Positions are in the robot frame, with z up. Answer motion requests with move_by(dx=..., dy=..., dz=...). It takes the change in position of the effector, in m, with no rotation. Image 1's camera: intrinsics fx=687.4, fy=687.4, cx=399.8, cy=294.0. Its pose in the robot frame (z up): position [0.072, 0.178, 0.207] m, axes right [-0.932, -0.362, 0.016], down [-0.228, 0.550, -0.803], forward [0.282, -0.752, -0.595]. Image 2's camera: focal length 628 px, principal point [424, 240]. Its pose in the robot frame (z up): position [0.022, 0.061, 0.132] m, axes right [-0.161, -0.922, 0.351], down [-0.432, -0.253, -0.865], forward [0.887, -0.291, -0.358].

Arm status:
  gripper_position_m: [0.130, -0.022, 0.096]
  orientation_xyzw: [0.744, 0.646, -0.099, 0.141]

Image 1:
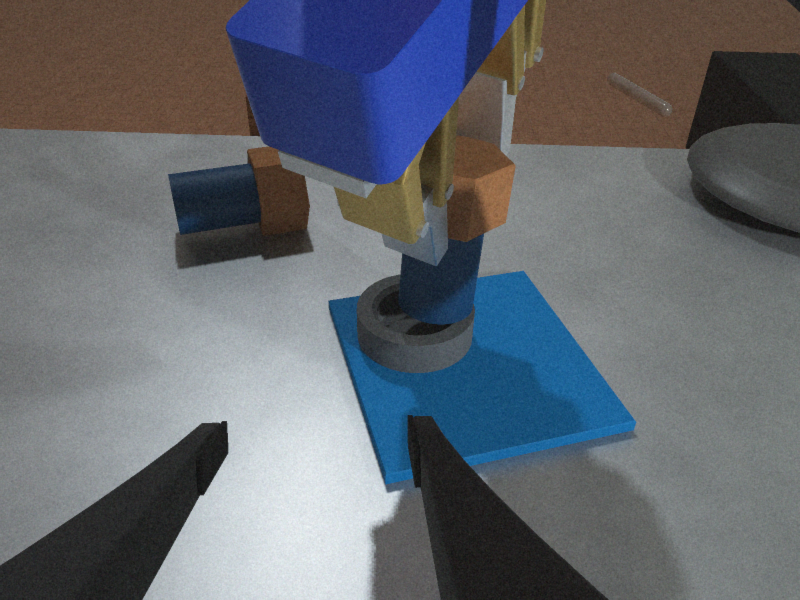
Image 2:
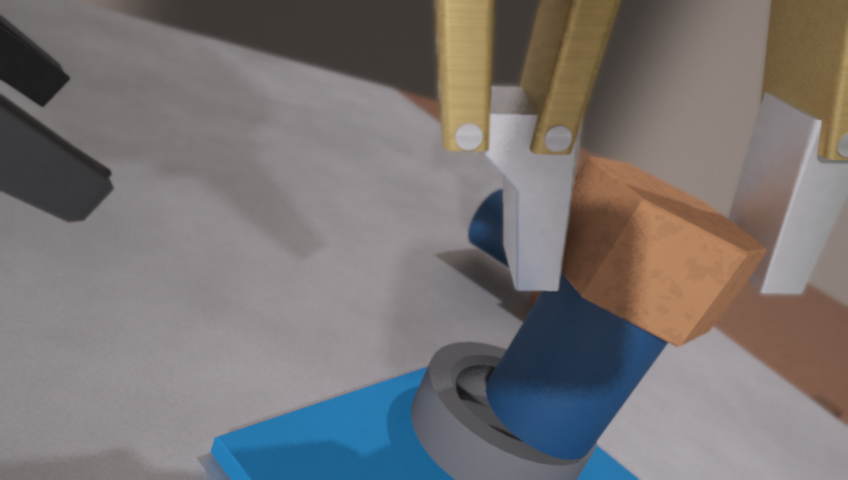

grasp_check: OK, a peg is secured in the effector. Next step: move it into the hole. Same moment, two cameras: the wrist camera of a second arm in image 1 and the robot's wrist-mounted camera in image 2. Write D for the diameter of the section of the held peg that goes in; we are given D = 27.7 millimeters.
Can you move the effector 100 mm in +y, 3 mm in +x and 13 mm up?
move_by(dx=0.003, dy=0.100, dz=0.013)
